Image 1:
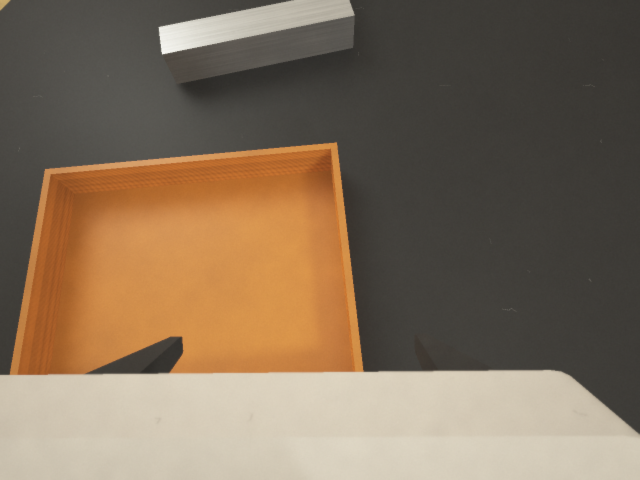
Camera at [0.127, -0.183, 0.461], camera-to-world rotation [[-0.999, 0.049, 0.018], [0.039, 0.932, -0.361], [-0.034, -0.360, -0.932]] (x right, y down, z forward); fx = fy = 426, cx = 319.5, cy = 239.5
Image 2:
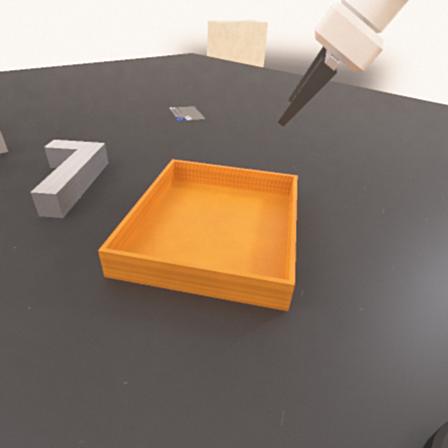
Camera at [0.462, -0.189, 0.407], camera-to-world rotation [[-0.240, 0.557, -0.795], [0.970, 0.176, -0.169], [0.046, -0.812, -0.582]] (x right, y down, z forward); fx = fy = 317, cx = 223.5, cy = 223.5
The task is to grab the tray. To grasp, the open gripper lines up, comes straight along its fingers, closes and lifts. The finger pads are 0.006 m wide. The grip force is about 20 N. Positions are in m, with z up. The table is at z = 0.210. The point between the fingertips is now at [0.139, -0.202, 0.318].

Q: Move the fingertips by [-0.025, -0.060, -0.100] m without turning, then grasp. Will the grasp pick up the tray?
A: Yes.

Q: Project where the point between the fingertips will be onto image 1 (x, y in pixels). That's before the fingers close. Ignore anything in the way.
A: [351, 262]

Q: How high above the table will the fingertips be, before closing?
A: 0.008 m

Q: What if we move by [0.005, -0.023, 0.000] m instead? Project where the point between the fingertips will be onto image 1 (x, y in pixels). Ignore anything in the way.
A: [282, 276]

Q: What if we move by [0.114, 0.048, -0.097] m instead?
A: [91, 474]
